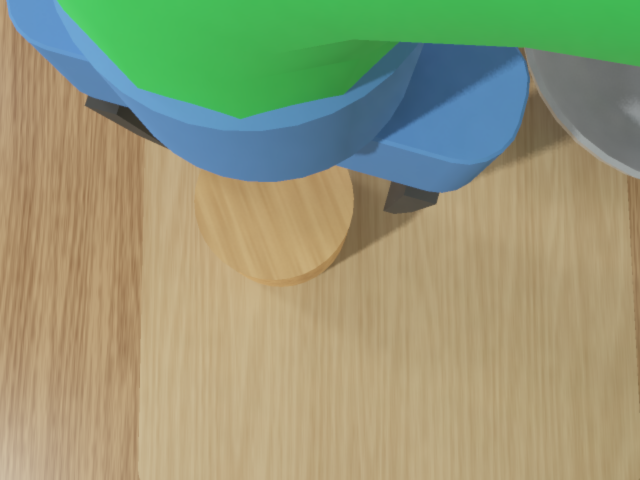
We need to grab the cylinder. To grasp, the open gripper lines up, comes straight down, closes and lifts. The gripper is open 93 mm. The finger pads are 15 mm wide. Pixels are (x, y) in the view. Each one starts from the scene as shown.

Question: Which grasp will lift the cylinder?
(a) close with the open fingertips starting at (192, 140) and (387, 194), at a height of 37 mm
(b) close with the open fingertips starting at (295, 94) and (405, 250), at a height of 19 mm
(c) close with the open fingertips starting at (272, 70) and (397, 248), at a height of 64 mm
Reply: (a)
